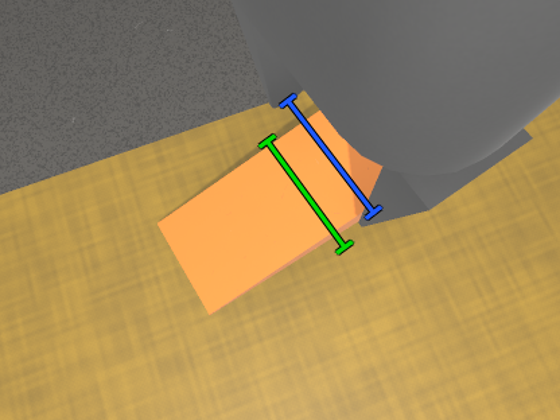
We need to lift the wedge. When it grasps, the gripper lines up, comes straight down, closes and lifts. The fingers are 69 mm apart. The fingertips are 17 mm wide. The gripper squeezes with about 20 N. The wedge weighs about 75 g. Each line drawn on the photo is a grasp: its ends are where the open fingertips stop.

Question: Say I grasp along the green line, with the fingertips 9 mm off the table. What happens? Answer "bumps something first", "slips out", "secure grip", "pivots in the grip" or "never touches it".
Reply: secure grip
